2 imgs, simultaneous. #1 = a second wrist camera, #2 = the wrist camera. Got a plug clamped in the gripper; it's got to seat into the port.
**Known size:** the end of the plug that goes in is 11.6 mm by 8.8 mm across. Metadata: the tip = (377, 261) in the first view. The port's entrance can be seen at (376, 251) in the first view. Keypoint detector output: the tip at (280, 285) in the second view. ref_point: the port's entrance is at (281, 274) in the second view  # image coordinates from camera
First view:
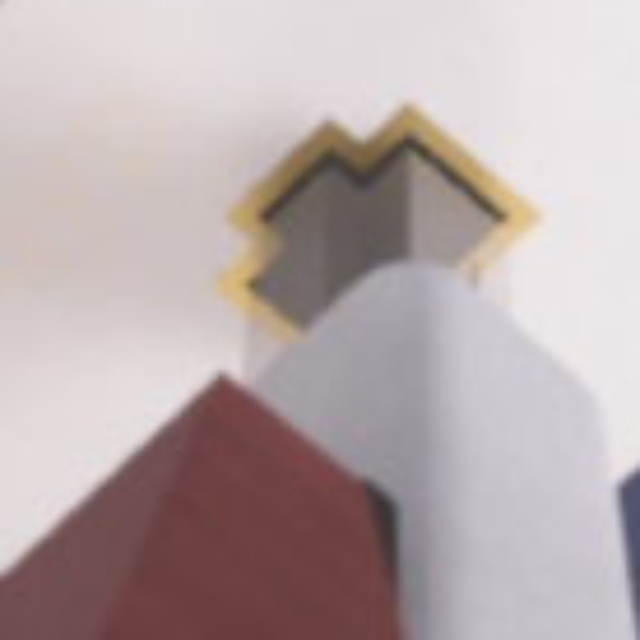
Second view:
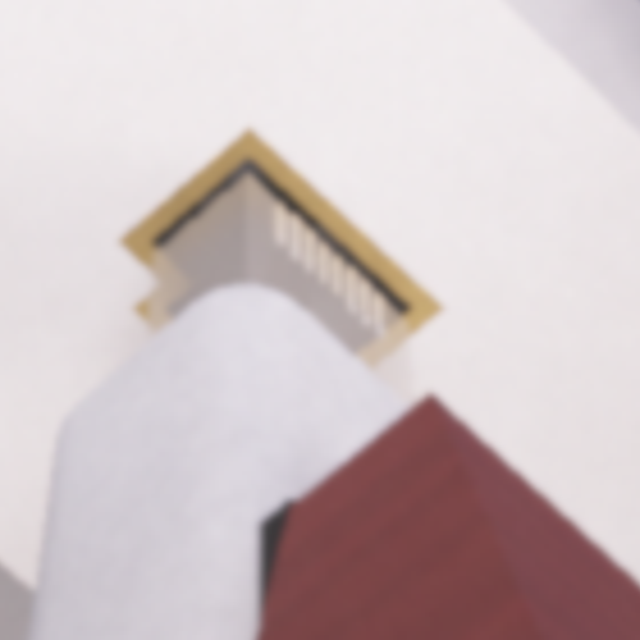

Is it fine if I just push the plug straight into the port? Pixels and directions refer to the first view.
Yes. It's lined up and straight, so slide it straight in.
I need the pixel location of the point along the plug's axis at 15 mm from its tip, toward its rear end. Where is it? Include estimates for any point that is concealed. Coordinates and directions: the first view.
(375, 455)
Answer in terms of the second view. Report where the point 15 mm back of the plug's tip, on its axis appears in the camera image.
(282, 476)
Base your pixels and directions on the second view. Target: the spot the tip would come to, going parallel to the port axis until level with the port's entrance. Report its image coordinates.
(280, 273)
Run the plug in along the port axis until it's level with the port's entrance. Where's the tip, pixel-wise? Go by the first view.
(377, 250)
